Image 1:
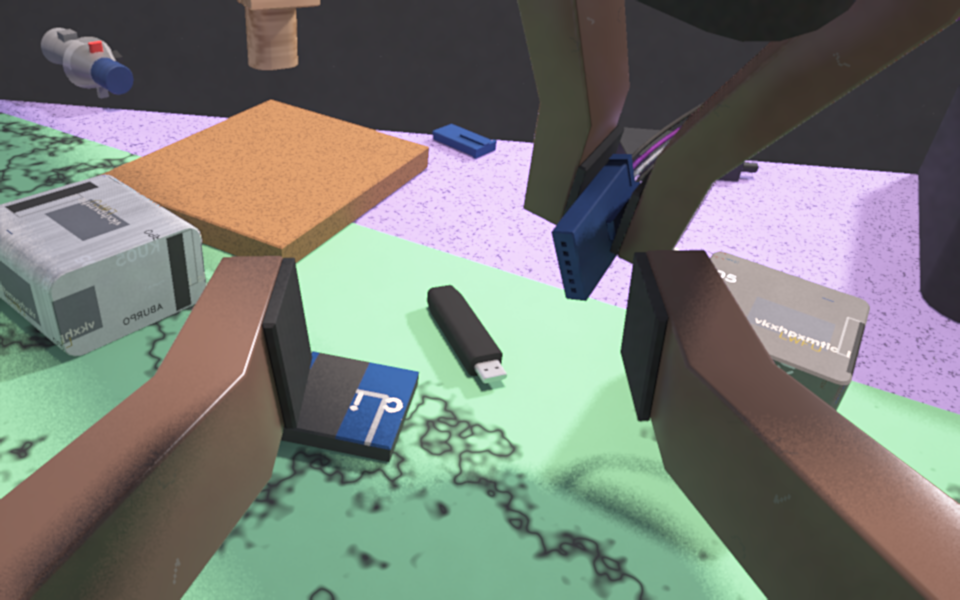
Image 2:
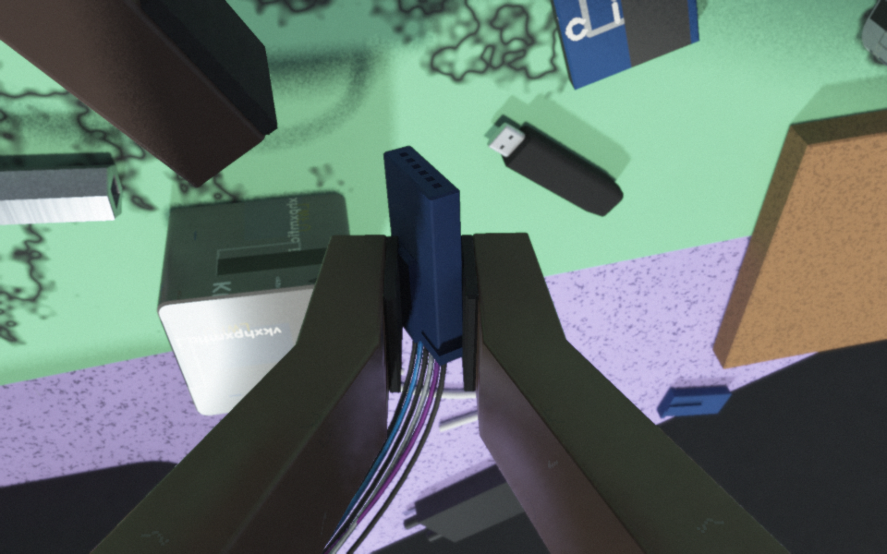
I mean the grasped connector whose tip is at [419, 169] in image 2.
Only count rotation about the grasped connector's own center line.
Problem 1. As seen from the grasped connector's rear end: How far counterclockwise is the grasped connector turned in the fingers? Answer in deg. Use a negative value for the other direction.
-26

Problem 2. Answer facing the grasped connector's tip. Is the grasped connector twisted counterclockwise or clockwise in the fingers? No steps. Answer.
counterclockwise

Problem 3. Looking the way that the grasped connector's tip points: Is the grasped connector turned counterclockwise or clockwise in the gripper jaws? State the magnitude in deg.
clockwise, 26°
